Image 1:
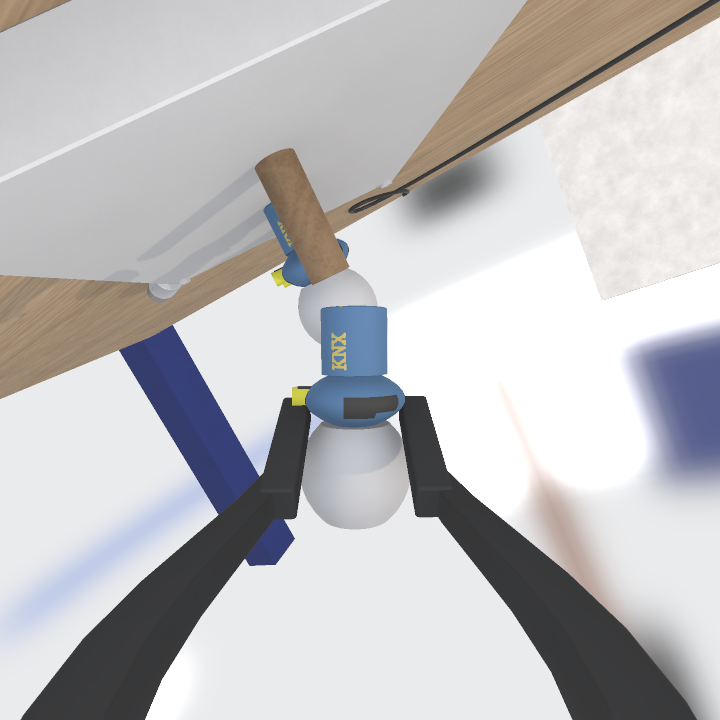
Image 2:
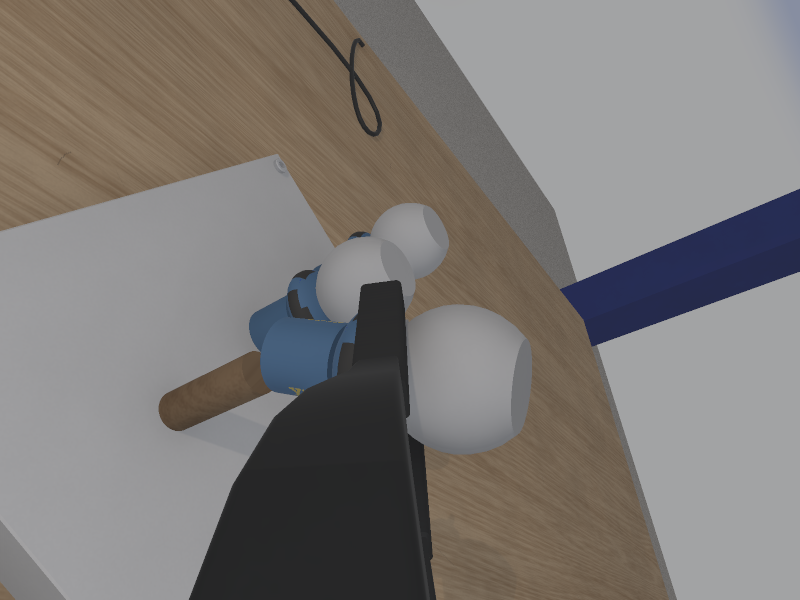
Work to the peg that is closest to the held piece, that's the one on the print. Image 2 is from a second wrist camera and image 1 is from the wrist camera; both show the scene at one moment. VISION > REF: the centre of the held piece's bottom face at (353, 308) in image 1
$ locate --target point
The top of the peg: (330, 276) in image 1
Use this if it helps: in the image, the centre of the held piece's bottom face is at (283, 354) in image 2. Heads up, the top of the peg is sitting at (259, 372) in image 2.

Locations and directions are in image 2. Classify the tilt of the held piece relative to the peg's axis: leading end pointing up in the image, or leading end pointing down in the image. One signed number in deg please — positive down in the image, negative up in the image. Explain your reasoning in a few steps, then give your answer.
Leading end at (283, 354)
50 mm back along its center line: (506, 384)
If it were straight, that would be at (481, 260)
The difference has a component of 123.2 px down in the image
At about 5.46 px/mm, that's 123.2 / 5.46 = 22.6 mm
Its back end leans asin(22.6 / 50) = 27° that way, so its leading end points up in the image
Answer: -27
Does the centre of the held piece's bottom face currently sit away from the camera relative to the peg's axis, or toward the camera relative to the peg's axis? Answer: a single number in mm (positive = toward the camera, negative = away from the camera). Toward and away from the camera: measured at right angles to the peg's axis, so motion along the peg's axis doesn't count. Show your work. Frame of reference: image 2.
Image 2: leading end at (283, 354), peg at (259, 372)
Image 1: leading end at (353, 308), peg at (330, 276)
Let g be the gap along the axis, d the offset away from image 2's camera, and s the offset downward in image 2
s ≈ -1.3 mm
In image 2 it looks 6.2 mm out along the axis: 0.75 g + 0.67 d = 6.2
In image 1 it looks 9.7 mm out along the axis: 1.0 g + 0.01 d = 9.7
Solving: g = 9.7 mm, d = -1.6 mm
Answer: 1.6
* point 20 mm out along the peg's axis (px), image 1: (365, 346)
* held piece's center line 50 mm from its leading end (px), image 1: (355, 504)
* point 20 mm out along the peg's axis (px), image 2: (324, 341)
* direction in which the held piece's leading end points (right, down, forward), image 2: [-0.91, -0.07, 0.41]
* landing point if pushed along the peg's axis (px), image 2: (253, 369)
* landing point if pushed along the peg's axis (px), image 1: (336, 273)
